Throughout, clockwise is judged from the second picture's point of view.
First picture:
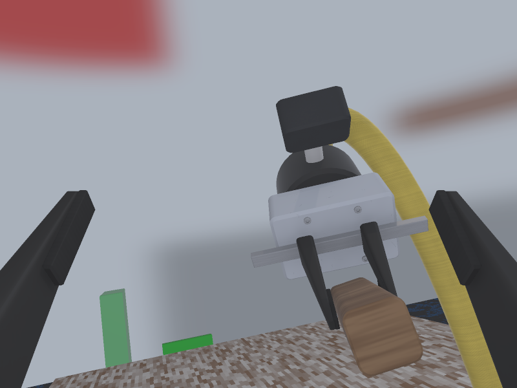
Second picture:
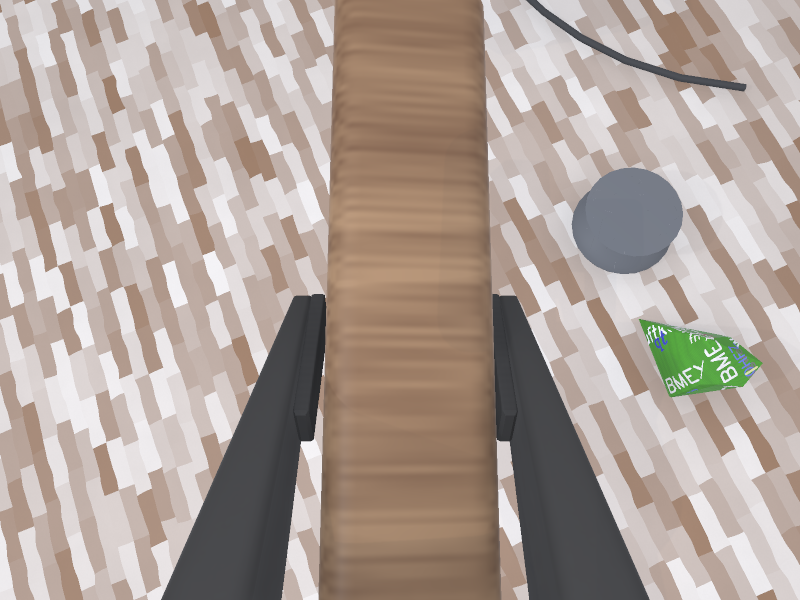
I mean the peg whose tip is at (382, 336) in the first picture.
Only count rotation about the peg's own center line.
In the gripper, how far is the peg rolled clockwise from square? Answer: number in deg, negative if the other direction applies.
+7
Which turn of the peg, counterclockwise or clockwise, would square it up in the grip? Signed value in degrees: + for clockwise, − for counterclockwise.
-7
